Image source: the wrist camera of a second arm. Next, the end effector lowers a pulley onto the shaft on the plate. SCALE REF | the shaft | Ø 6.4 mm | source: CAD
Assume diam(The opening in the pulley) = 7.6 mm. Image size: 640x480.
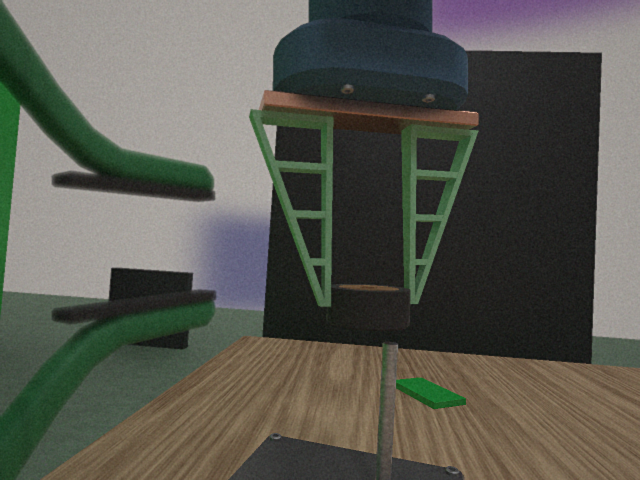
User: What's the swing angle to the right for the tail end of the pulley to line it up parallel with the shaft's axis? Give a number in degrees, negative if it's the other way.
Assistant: 1
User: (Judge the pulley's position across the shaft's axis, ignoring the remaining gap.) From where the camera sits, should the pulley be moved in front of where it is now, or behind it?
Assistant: in front
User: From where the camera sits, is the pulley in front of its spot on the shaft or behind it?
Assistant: behind
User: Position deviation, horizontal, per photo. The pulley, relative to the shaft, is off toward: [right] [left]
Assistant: Left
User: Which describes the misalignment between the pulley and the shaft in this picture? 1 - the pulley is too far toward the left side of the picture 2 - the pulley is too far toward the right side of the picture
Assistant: 1
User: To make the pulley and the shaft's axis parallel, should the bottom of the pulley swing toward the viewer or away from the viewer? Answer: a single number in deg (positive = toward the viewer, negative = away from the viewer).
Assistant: 0
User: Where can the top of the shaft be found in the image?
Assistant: (390,343)
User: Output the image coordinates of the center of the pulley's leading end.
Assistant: (367,323)
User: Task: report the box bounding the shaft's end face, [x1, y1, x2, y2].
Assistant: [382, 341, 398, 345]
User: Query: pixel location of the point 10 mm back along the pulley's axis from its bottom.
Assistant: (368,300)
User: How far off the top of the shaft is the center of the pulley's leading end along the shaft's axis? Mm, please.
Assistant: 6.7 mm
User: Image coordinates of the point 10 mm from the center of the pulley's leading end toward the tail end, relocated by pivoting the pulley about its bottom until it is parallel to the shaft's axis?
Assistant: (368,300)
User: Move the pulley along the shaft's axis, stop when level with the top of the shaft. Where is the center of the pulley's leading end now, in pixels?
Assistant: (366,338)
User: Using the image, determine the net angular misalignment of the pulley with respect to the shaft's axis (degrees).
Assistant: 1
